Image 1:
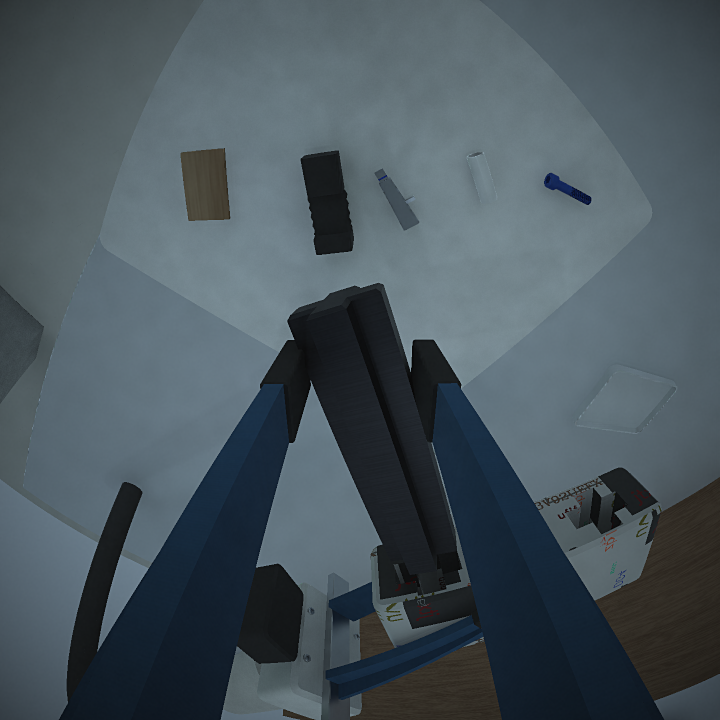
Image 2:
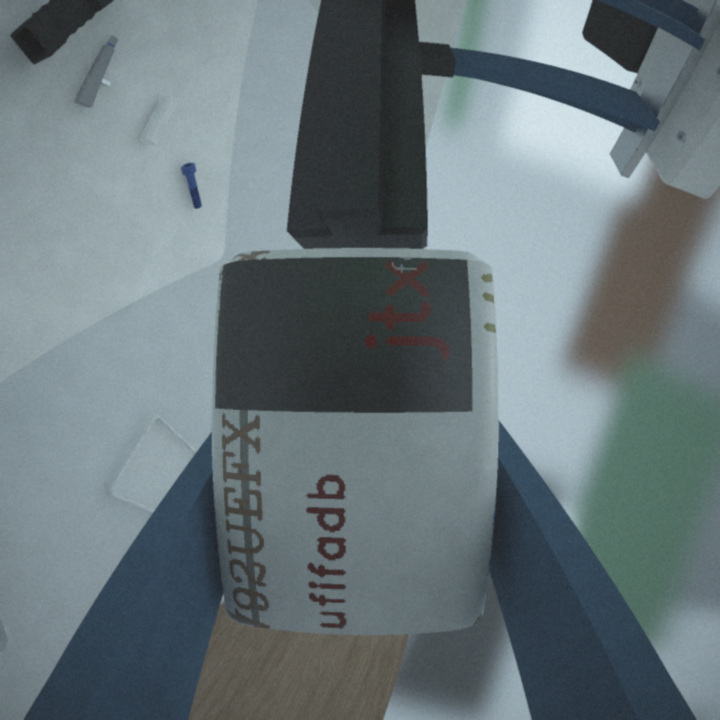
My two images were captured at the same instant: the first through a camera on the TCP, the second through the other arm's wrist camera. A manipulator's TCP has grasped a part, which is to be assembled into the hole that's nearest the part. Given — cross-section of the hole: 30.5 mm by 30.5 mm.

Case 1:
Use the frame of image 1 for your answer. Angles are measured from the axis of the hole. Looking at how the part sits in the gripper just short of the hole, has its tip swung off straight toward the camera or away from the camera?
Its tip has swung 2° away from the camera.

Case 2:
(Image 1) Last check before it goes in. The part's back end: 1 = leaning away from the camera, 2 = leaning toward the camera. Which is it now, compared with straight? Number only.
2

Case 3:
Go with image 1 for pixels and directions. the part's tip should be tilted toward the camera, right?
yes

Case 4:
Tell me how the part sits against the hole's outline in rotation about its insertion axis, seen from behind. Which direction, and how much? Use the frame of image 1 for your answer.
Clockwise, 9 degrees

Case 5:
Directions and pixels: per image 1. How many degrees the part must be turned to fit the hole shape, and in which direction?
9° counterclockwise

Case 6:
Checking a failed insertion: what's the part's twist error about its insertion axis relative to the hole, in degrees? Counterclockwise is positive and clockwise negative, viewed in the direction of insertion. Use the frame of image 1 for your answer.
-9°

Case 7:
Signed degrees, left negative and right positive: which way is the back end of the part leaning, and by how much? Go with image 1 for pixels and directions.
-3°

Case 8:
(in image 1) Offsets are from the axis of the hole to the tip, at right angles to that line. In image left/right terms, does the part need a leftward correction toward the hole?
Yes

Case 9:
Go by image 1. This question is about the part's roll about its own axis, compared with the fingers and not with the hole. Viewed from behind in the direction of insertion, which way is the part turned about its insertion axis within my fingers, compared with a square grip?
Clockwise

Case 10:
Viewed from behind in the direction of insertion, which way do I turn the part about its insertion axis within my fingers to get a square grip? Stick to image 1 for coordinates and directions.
Anticlockwise

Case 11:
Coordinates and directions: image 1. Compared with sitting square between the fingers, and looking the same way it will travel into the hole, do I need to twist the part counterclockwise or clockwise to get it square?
counterclockwise

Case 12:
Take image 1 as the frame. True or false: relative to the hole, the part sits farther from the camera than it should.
True
